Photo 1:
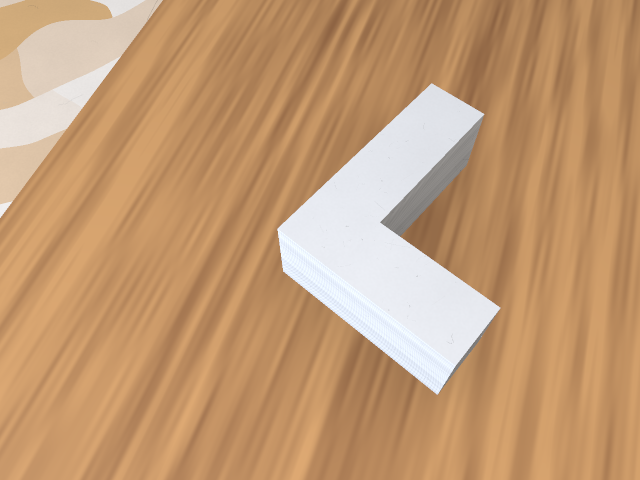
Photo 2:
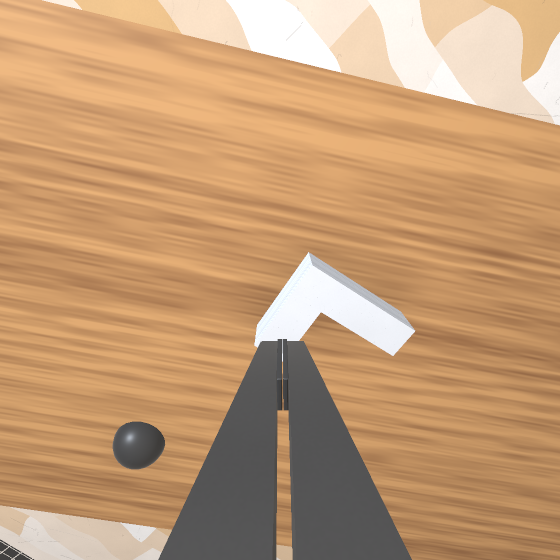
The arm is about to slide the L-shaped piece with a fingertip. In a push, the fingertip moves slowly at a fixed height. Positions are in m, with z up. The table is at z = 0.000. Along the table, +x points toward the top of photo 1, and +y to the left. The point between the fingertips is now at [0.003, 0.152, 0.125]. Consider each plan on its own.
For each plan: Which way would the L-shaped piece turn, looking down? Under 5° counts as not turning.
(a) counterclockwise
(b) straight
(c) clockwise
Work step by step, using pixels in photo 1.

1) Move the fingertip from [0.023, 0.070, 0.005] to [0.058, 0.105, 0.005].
Center of mass: [391, 230]
Path: [515, 253] to [398, 167]
Looking along the push, its line passes 0.026 m right of the center of mass.
Pushing on the right turns it counterclockwise.
Answer: a

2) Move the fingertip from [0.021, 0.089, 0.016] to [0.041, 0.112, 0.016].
Center of mass: [391, 230]
Path: [463, 243] to [384, 189]
Looking along the push, its line passes 0.010 m right of the center of mass.
Pushing on the right turns it counterclockwise.
Answer: a

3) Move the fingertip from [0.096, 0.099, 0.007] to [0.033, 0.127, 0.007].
Center of mass: [391, 230]
Path: [407, 83] to [336, 225]
Looking along the push, its line passes 0.018 m right of the center of mass.
The fingertip meets that side 73° from head-on, so it slides along it, and the force ends up near the center of mass.
Answer: b

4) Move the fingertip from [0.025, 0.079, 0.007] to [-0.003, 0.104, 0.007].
Center of mass: [391, 230]
Path: [486, 244] to [416, 328]
Looking along the push, its line passes 0.024 m left of the center of mass.
Pushing on the left turns it clockwise.
Answer: c

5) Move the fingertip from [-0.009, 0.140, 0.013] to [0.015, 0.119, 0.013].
Center of mass: [391, 230]
Path: [291, 341] to [363, 265]
Looking along the push, its line passes 0.001 m right of the center of mass.
That leaves almost no lever to turn it.
Answer: b
